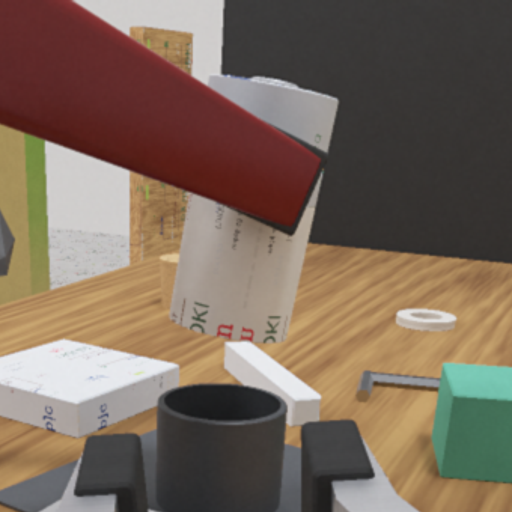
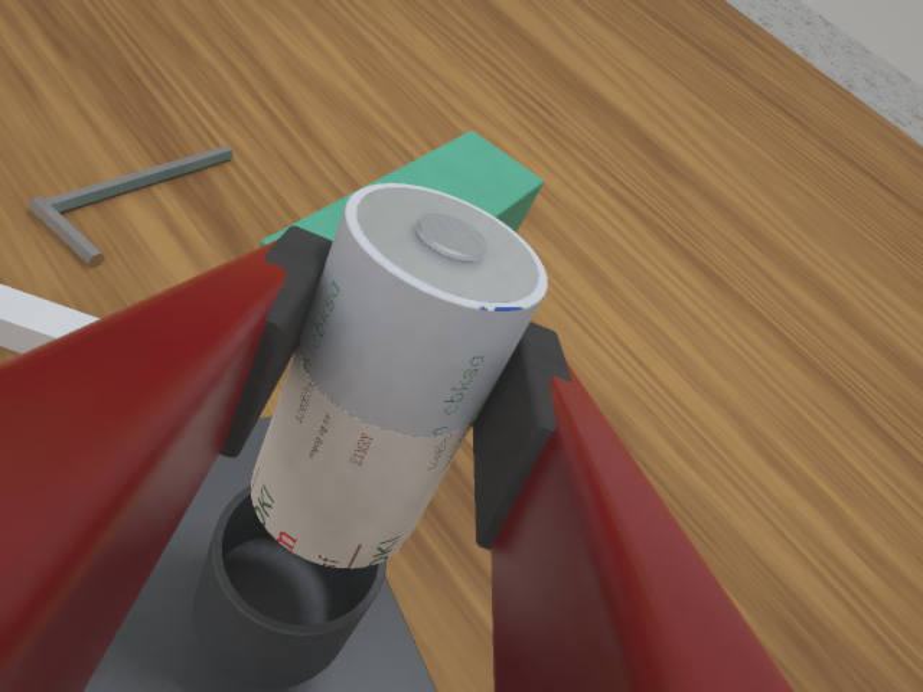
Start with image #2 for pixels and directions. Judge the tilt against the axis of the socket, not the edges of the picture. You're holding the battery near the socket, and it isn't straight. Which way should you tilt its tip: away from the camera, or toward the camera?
away
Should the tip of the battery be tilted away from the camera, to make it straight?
Yes
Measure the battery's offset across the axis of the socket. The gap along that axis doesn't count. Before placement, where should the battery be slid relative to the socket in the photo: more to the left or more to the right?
It should be slid more to the left.
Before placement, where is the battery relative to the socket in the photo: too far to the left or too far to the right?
It's too far to the right.
